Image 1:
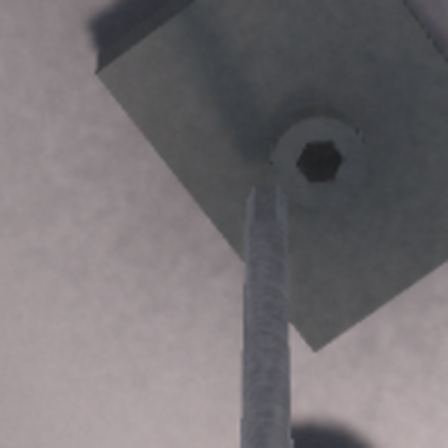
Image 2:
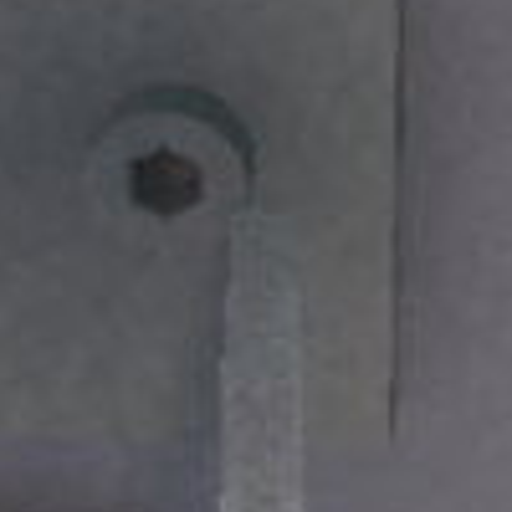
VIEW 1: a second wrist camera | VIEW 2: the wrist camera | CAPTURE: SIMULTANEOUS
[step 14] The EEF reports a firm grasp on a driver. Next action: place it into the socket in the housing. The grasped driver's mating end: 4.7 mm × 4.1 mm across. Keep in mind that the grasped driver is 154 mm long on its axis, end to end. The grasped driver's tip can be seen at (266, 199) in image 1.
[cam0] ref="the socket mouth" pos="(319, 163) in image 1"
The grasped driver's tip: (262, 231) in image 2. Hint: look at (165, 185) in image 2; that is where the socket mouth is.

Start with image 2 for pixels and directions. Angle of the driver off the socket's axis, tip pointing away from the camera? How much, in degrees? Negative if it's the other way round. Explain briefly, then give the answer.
Tip at (262, 231)
30 mm back along its center line: (262, 453)
If it were straight, that would be at (202, 474)
The difference has a component of 34.4 px closer to the camera
At about 14.35 px/mm, that's 34.4 / 14.35 = 2.4 mm
Its rear end leans asin(2.4 / 30) = 5° that way, so its tip points farther from the camera
Answer: 5
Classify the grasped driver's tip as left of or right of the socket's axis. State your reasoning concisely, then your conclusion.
Tip at (262, 231), socket at (165, 185)
Gap along the axis ≈ 3.4 mm
Pushed straight in, it lands at (268, 207)
Its miss has a component of 104.8 px right
Scale that way ≈ 15.13 px/mm
Offset = 104.8 / 15.13 = 6.9 mm
Answer: Right
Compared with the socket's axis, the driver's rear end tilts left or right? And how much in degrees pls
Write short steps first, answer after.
Tip at (262, 231)
30 mm back along its center line: (262, 453)
If it were straight, that would be at (202, 474)
The difference has a component of 51.6 px right
At about 17.05 px/mm, that's 51.6 / 17.05 = 3.0 mm
Its rear end leans asin(3.0 / 30) = 6° that way, so its tip points left
Answer: Right, 6°
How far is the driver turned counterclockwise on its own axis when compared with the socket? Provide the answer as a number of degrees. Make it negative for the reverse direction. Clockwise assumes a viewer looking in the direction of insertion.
0
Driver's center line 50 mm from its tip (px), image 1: (266, 431)
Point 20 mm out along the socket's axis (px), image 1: (335, 222)
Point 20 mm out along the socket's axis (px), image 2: (120, 336)
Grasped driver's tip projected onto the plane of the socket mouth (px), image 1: (264, 189)
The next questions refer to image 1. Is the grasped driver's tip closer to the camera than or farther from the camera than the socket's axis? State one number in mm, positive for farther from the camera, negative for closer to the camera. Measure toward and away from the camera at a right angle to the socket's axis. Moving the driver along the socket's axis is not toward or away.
1.6
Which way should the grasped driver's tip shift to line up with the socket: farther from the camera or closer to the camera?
Closer
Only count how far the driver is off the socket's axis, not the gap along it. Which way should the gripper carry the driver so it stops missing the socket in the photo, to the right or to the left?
It should carry it to the right.
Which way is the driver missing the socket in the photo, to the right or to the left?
It's missing it to the left.
